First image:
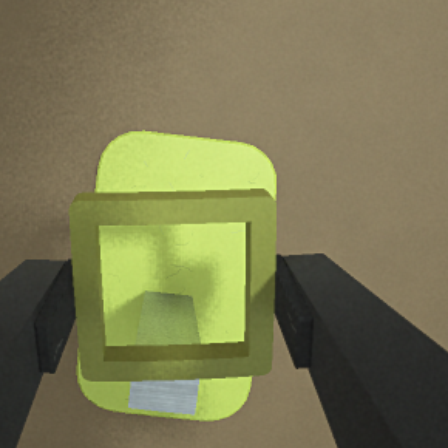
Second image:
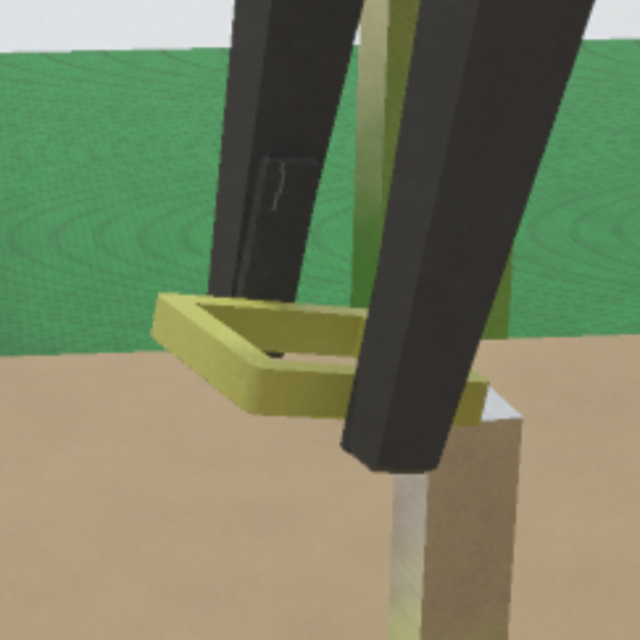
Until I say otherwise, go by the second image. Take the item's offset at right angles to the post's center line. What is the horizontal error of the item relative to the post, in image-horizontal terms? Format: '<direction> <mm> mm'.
left 18.5 mm

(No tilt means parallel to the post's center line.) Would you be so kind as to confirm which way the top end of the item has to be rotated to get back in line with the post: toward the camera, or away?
Toward

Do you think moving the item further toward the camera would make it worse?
Yes

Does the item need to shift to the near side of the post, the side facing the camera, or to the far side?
far

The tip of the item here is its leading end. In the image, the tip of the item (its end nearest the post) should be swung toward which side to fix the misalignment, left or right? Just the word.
right

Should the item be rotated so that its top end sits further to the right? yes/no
no
